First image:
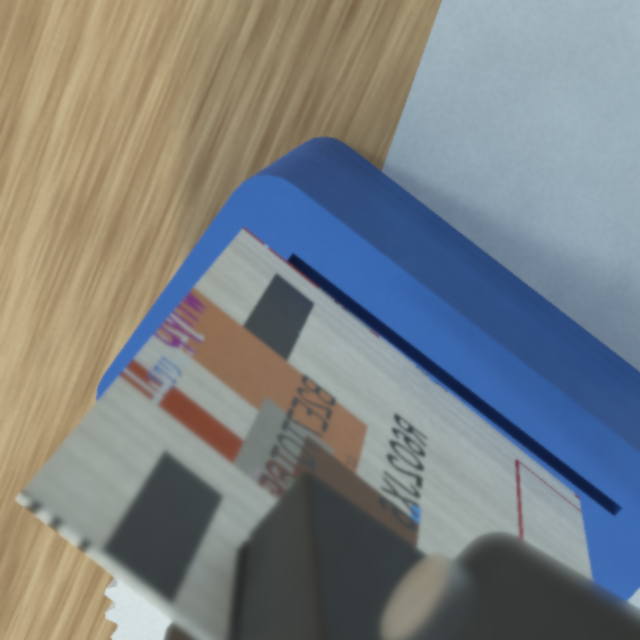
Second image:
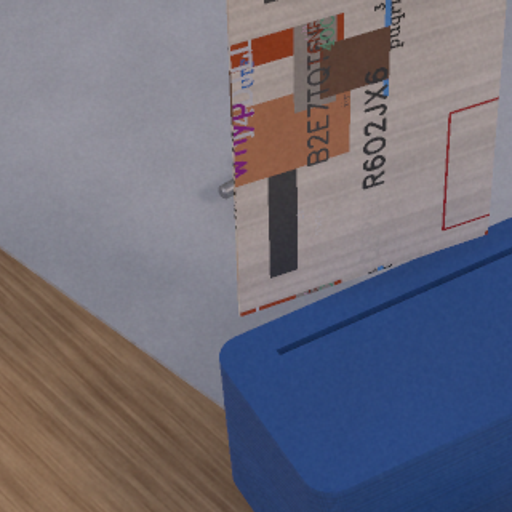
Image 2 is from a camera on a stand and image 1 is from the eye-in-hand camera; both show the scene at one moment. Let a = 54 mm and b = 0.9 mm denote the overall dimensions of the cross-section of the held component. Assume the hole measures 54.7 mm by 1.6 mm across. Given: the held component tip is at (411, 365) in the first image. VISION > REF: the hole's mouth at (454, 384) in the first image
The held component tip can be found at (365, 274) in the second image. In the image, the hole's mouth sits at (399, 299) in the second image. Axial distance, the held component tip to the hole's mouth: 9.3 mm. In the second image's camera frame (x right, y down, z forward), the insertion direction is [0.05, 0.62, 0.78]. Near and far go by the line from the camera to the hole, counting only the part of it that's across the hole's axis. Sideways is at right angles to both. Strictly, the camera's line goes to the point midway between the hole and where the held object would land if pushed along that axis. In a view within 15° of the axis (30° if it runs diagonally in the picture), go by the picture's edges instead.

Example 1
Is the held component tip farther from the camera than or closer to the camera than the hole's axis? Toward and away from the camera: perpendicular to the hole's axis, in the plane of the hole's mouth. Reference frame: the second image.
closer
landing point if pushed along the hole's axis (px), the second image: (366, 307)
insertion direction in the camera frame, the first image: [0.21, -0.29, 0.93]
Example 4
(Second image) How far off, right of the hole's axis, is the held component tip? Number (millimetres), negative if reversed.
-6.5
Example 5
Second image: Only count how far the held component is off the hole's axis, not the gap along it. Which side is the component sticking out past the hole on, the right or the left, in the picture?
left
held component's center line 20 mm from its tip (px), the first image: (402, 418)
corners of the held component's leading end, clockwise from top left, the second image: (245, 312), (479, 234), (481, 236), (247, 315)
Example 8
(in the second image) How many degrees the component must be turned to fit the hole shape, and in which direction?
2° counterclockwise
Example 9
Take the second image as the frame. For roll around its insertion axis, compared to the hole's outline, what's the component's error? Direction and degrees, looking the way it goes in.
Clockwise 2°
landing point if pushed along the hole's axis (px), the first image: (421, 345)
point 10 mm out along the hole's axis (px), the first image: (445, 409)
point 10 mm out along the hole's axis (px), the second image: (399, 263)
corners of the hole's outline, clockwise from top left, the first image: (297, 256), (618, 504), (610, 513), (290, 265)
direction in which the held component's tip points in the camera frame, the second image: [0.02, 0.69, 0.73]
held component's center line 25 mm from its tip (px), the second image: (367, 171)
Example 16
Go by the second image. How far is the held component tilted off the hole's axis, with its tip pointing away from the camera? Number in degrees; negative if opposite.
-5
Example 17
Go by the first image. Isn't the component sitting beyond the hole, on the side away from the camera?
No
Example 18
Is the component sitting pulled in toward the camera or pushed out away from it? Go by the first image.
Pulled in toward the camera, 3.3 mm.
